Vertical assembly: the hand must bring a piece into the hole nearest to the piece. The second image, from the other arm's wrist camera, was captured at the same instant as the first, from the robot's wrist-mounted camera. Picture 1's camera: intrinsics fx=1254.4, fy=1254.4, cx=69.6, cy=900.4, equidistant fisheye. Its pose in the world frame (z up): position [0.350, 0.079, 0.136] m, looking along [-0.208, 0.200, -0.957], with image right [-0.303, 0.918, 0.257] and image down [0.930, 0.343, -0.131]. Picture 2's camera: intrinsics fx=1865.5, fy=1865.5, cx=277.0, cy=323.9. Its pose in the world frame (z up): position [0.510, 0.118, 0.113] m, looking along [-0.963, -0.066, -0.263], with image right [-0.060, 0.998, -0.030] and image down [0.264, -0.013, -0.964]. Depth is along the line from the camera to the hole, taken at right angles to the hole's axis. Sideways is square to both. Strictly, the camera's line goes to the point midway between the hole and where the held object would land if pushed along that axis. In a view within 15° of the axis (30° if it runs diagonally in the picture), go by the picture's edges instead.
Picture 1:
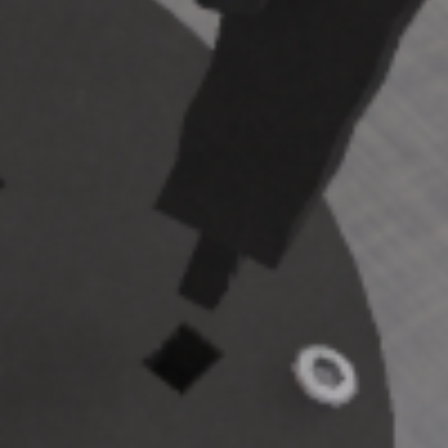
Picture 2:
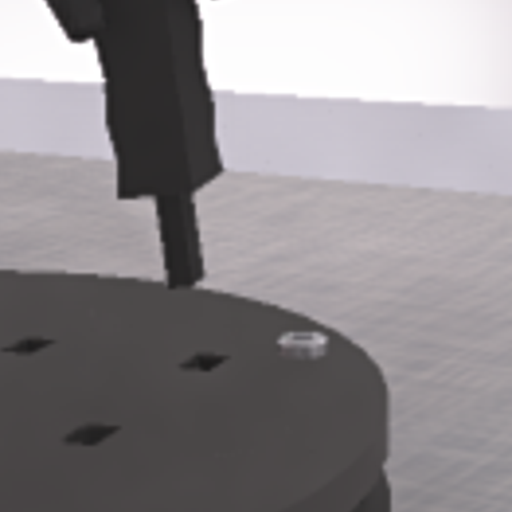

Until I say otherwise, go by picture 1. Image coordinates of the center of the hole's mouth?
(183, 358)
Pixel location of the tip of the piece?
(207, 283)
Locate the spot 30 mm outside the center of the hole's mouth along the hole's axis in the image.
(325, 152)
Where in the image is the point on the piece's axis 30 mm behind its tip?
(325, 16)
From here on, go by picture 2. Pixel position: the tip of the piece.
(186, 282)
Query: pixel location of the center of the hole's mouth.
(203, 361)
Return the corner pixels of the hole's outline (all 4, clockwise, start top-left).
(178, 367), (199, 354), (228, 356), (207, 370)
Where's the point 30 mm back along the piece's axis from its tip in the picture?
(151, 48)
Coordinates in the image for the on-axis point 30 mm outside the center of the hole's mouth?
(193, 131)
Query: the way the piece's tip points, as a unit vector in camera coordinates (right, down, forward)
[0.13, 0.96, 0.23]
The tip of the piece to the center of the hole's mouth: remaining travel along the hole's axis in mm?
10 mm
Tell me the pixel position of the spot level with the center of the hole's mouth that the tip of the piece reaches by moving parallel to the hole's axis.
(190, 361)
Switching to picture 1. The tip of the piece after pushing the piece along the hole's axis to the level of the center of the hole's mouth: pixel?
(166, 347)
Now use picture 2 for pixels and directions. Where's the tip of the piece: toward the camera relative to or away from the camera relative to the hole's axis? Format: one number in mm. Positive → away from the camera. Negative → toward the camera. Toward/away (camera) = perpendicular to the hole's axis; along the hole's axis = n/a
1
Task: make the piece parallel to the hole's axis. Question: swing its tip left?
yes
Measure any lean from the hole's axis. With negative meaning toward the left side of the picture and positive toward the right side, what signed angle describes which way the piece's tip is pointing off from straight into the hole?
+6°
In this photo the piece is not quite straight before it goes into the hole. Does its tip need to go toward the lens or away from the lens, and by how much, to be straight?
Away from the lens, 2°
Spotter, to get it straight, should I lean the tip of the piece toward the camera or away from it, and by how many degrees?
Away from the camera, 2°
